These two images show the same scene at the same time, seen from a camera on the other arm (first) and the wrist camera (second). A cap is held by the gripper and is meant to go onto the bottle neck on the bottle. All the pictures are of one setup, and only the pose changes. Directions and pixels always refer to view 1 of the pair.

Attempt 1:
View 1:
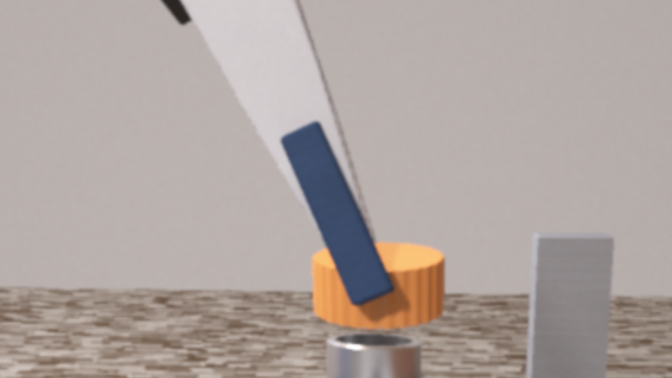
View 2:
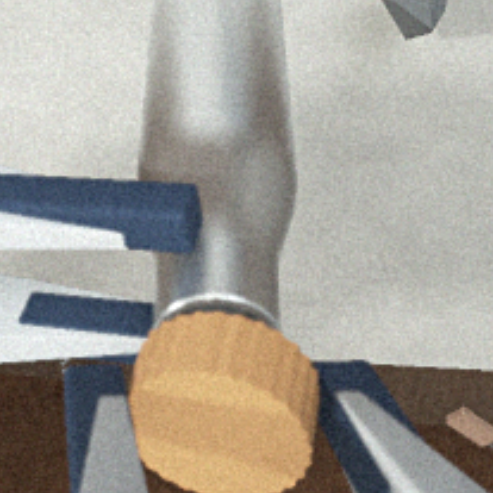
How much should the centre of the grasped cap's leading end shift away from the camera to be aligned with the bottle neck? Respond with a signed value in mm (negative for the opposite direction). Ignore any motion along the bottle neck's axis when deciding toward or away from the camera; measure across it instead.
-1.6
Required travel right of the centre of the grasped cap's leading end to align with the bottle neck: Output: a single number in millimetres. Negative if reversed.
-0.9
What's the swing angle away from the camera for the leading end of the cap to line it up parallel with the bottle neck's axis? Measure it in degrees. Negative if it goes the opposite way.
-10.3
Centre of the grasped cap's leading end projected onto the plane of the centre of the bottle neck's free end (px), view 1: (377, 338)

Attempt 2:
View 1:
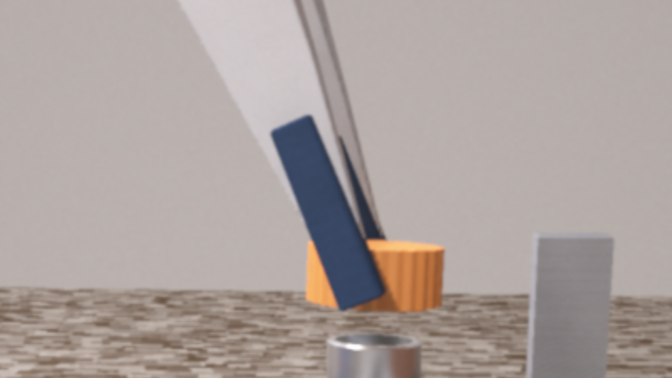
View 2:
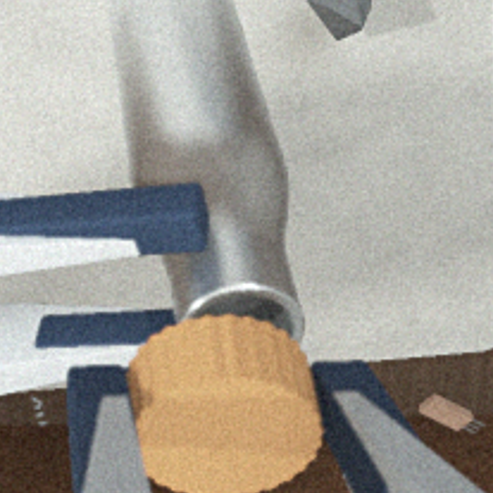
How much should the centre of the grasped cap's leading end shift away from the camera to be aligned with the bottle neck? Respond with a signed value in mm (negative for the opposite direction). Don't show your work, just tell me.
5.1
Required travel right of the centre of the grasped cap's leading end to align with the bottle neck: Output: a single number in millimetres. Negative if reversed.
0.2
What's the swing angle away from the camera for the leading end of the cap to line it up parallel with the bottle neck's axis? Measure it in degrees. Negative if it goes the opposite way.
-2.2
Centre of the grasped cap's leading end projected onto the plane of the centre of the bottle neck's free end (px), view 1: (372, 343)

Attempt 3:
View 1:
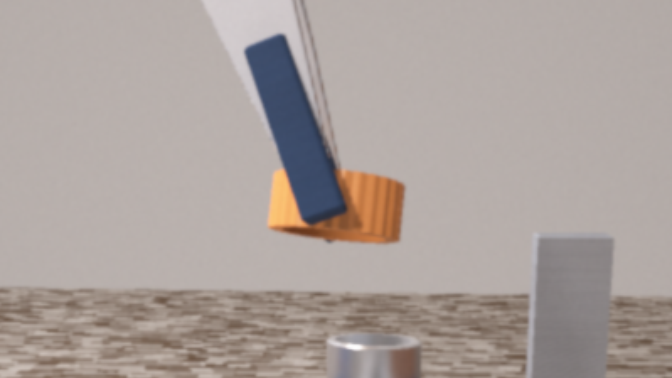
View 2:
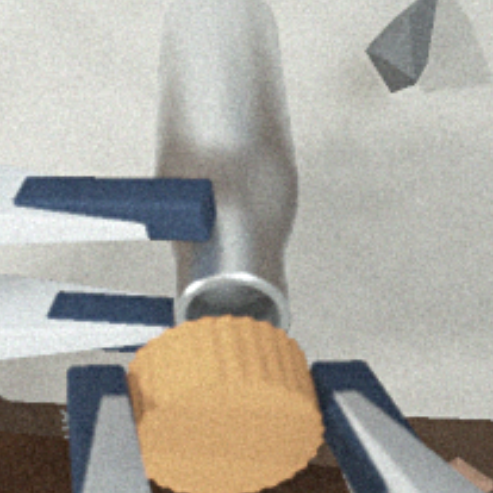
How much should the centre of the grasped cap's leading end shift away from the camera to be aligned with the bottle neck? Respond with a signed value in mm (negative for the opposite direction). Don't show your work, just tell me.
3.3
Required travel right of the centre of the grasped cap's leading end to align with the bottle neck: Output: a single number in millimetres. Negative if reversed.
8.6
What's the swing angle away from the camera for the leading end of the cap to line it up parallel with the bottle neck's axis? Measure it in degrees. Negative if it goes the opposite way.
6.7
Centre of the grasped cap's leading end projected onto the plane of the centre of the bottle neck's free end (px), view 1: (332, 341)

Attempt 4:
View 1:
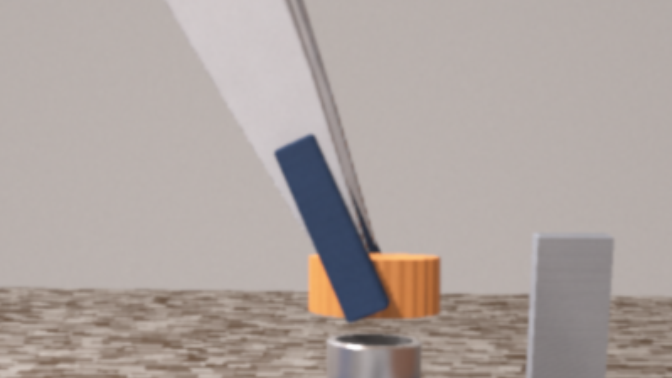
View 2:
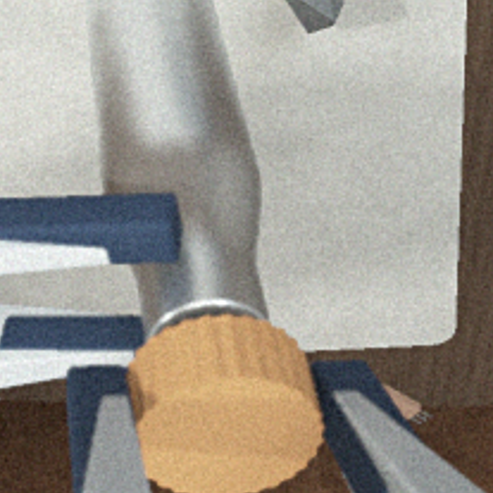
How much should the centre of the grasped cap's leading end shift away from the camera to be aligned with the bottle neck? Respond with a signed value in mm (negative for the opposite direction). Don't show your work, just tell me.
0.0
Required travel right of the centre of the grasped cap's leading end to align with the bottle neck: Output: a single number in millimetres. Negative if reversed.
0.1
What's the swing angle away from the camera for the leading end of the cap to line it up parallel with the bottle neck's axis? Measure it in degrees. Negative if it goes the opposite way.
0.0
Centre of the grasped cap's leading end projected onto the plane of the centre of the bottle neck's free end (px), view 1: (373, 339)

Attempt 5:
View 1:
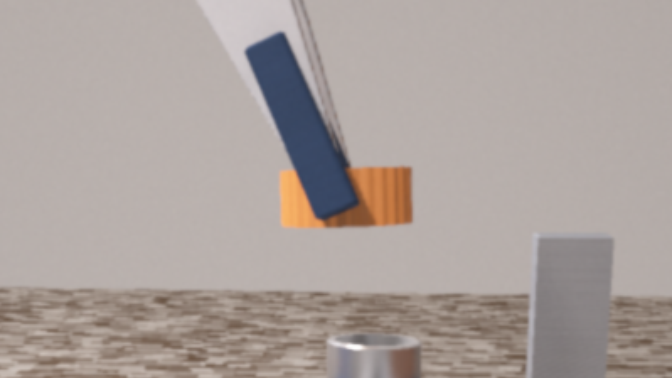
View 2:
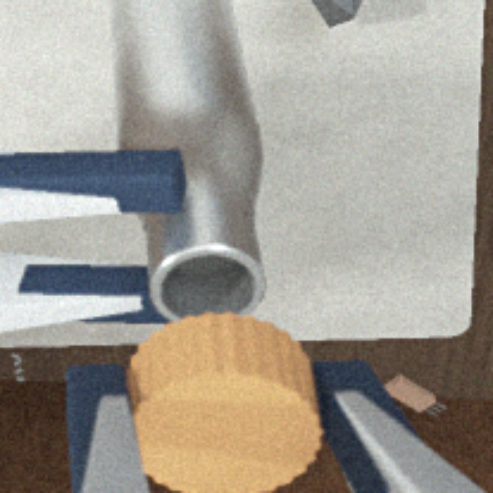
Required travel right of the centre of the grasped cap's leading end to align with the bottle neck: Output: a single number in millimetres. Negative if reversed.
5.9
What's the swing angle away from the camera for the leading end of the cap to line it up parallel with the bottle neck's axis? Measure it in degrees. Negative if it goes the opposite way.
-2.4
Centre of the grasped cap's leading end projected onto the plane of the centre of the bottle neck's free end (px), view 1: (345, 339)

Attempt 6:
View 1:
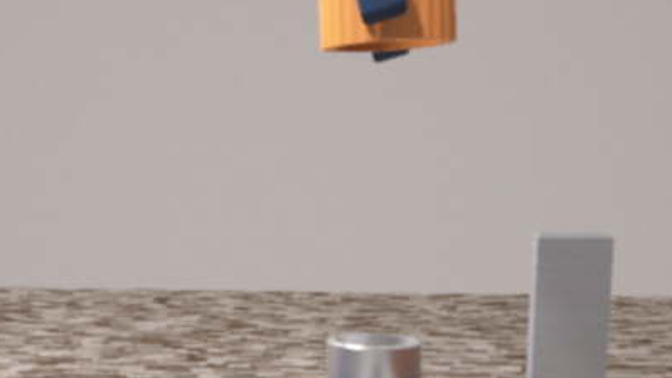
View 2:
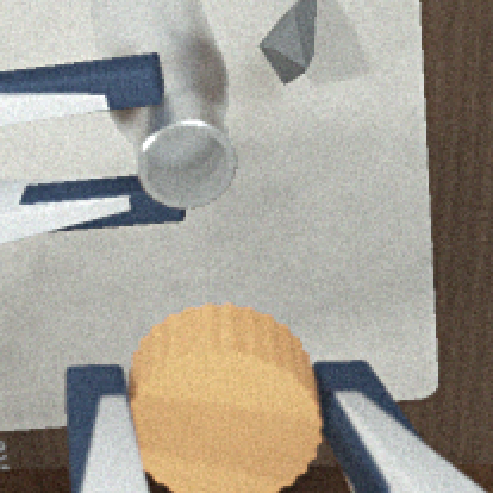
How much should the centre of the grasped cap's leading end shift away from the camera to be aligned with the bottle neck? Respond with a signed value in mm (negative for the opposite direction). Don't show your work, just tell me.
3.0
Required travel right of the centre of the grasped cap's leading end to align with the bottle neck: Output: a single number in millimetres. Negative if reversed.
-2.5
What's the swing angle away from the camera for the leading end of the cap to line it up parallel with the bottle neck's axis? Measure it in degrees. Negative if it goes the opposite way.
-7.4
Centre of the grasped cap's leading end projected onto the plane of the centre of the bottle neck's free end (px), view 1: (385, 342)
